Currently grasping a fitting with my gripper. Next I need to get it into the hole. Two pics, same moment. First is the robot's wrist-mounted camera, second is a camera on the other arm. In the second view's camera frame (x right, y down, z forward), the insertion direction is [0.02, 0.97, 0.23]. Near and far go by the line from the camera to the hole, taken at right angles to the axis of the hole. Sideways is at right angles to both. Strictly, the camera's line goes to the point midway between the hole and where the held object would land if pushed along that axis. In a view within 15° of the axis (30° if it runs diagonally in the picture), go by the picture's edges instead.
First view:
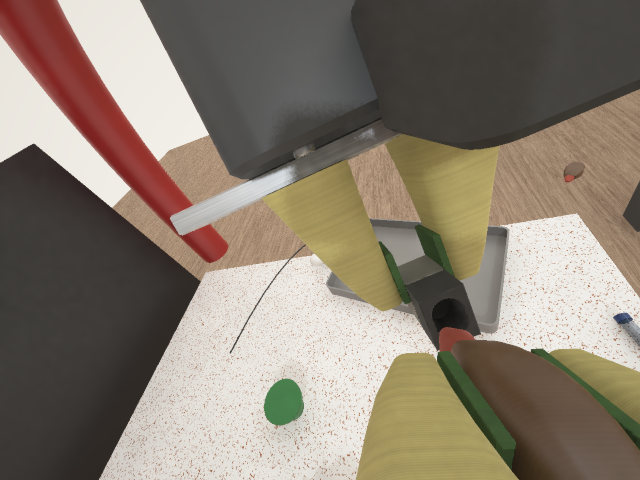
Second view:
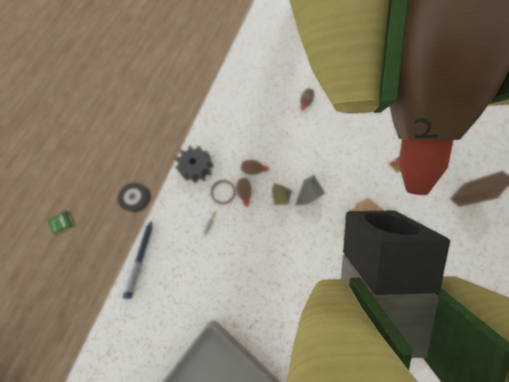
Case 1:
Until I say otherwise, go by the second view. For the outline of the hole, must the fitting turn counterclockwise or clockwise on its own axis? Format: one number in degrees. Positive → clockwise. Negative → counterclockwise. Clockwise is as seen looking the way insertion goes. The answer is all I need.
-23

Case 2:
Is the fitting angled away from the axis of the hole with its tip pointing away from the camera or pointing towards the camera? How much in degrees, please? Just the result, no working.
0 degrees

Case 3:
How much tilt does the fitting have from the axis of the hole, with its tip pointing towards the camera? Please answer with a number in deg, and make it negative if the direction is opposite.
0
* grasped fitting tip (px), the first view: (446, 336)
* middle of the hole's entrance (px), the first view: (450, 319)
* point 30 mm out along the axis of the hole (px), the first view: (539, 419)
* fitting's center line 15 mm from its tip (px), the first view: (481, 383)
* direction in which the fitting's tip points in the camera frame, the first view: [0.00, -0.22, 0.98]
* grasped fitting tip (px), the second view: (416, 192)
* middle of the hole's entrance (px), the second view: (390, 222)
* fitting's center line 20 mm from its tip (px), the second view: (435, 83)
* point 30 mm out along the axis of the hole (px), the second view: (410, 64)
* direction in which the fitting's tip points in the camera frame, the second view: [0.01, 0.97, 0.24]
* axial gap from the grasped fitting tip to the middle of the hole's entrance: 6.6 mm
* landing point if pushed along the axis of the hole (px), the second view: (411, 223)
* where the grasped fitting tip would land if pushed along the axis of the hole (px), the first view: (435, 321)

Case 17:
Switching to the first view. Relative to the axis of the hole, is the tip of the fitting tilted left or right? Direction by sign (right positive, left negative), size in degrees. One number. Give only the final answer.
0
